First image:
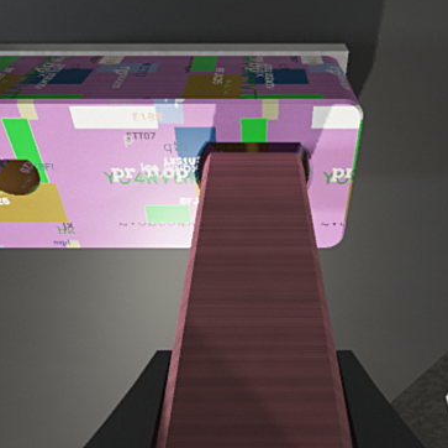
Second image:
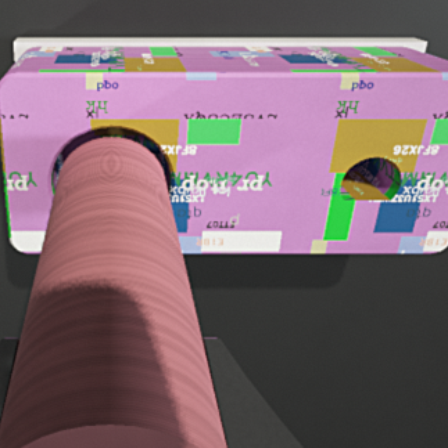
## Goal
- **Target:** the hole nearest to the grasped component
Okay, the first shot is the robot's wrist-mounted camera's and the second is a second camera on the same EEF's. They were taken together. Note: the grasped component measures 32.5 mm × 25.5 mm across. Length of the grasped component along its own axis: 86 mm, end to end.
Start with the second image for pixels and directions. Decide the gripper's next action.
It's lined up and straight, so push it straight in.
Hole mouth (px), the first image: (253, 173)
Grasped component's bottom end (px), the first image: (253, 176)
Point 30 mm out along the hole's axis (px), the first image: (253, 240)
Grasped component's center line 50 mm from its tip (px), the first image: (254, 313)
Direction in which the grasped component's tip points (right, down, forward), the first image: [0.00, -0.55, 0.83]
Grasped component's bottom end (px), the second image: (111, 186)
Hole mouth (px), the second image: (111, 184)
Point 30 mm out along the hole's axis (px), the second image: (111, 244)
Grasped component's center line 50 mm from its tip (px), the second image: (111, 308)
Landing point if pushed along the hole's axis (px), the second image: (111, 184)
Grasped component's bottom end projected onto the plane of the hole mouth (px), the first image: (253, 173)
